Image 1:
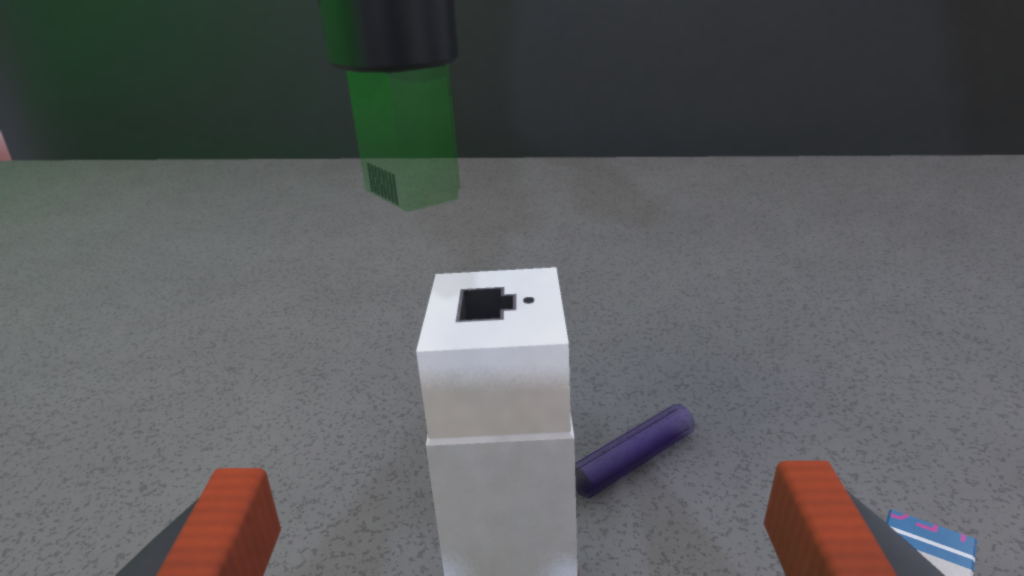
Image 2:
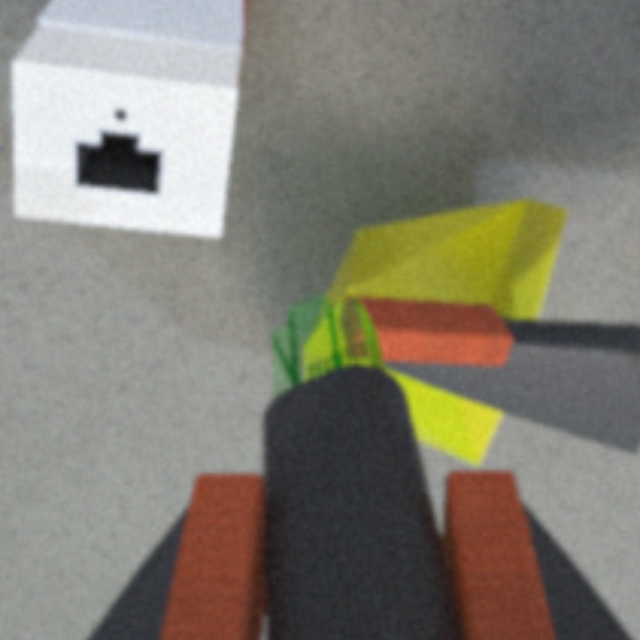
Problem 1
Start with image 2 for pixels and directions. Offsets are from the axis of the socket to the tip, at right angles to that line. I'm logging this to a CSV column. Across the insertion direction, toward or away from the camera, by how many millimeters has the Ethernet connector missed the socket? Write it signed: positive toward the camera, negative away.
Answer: -6
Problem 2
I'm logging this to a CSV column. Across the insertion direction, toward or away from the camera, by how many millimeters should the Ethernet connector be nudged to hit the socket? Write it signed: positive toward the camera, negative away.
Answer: 6
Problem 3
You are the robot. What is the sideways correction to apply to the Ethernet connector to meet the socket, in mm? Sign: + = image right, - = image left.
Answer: -29 mm
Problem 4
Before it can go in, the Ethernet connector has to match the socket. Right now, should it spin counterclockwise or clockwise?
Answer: clockwise
